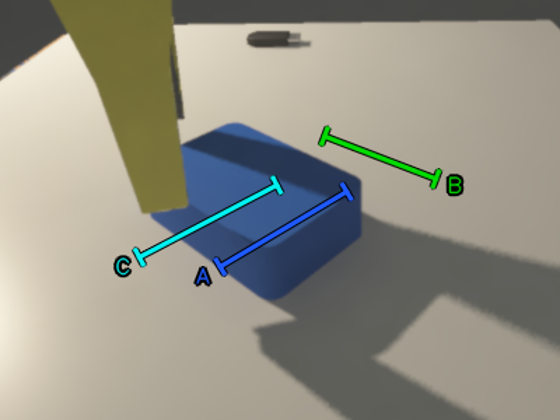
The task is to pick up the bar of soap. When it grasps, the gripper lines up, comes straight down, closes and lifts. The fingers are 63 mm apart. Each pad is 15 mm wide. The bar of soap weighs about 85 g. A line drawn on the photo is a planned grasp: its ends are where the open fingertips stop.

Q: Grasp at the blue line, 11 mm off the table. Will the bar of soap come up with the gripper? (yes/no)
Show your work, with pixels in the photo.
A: Open fingertips: [220, 266] and [346, 191]
Way in: clear.
The fingers overlap it by 13 mm from their tips.
Width at the pads: 53 mm
Once gripped, the pads press on it head-on.
Weight: about 85 g
Center of mass: [250, 198], 24 mm horizontally from the middle of where it's gripped
The pads can hold that.
Answer: yes
